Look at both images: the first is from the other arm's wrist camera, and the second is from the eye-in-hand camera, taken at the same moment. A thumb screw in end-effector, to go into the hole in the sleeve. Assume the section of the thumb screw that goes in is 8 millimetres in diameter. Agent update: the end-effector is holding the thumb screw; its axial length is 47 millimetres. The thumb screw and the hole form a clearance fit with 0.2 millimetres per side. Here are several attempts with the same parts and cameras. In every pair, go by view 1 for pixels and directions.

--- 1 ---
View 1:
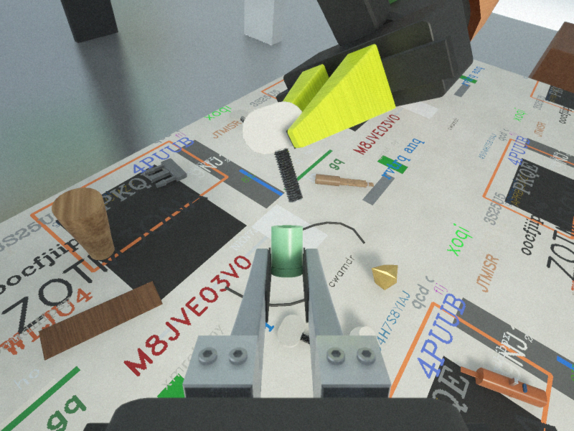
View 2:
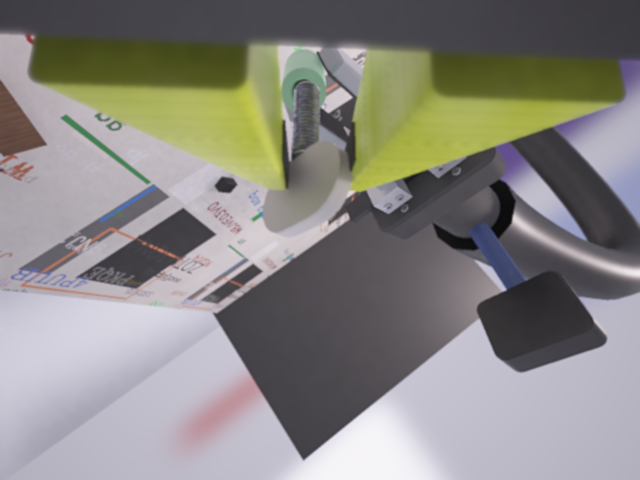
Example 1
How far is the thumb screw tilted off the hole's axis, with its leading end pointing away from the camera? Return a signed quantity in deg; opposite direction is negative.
+14
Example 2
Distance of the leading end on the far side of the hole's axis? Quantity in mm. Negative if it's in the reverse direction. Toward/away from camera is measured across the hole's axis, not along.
+2.5
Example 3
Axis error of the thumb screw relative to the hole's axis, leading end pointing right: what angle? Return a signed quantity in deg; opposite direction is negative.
+17
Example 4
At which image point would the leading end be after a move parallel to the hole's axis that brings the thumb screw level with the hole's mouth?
(295, 226)

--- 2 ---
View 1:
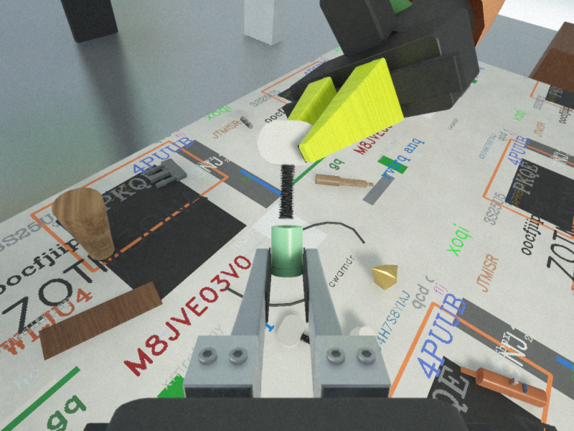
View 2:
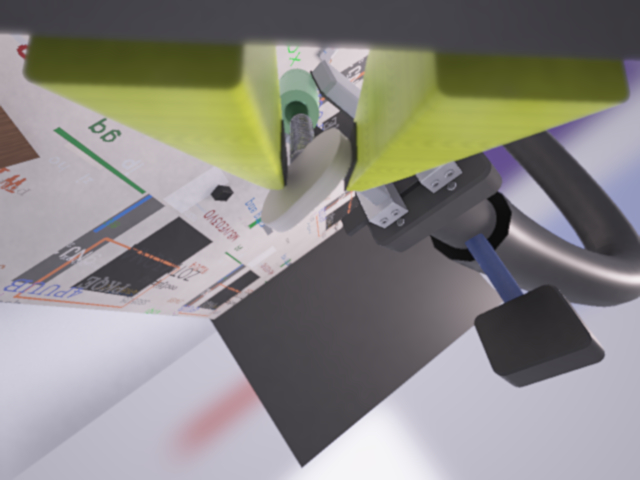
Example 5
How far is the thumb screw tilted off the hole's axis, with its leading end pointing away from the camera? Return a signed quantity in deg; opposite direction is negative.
0
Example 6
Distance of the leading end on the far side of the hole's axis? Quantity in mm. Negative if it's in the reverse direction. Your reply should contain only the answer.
-2.7
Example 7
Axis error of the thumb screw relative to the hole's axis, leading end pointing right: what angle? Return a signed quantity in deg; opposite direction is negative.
-2
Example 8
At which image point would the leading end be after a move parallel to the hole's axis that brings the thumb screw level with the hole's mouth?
(285, 227)

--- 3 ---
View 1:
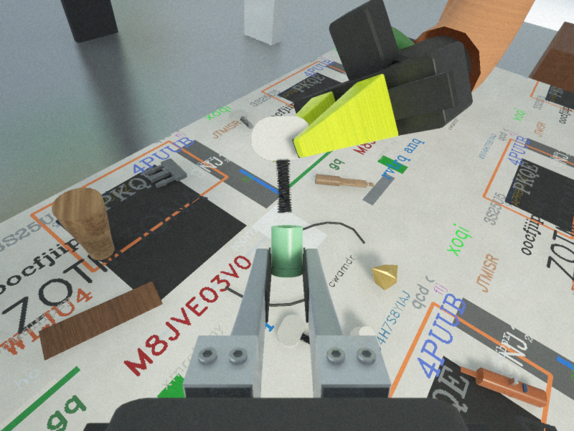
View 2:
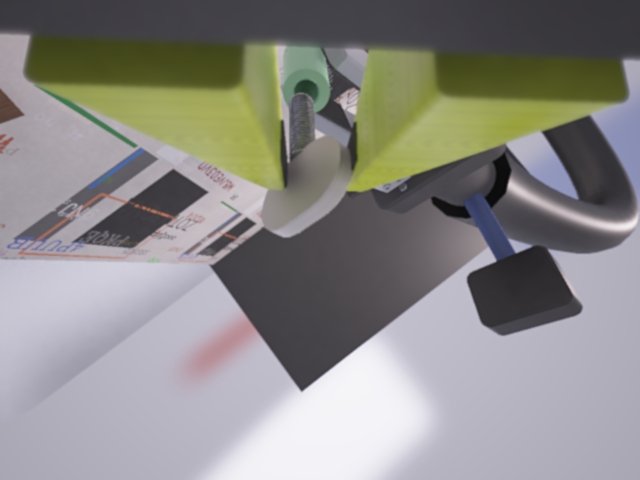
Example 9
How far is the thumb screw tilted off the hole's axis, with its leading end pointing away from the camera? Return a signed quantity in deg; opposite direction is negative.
+1
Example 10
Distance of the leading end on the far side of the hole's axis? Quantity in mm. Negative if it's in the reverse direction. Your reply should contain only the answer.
+1.6
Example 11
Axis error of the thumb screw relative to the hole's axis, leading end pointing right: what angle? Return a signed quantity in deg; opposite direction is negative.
+2
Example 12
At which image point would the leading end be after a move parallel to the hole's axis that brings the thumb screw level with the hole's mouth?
(284, 226)
